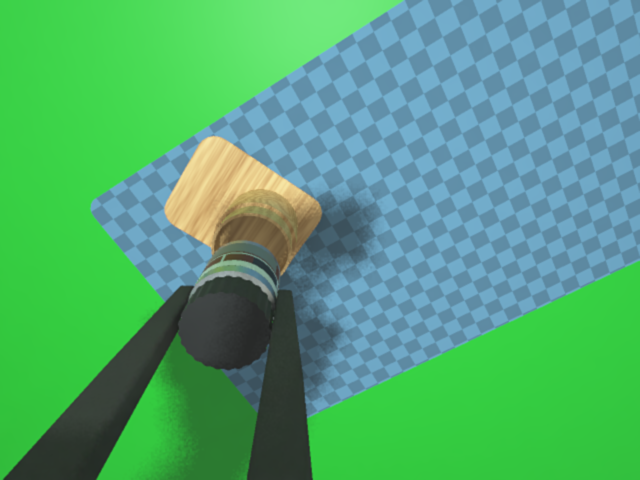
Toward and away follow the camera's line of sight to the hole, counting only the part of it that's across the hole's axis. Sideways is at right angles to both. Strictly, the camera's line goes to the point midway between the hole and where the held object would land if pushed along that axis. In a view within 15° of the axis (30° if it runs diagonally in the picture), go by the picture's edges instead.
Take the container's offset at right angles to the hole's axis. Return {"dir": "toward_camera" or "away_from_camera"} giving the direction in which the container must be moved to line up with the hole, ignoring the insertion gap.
{"dir": "toward_camera"}
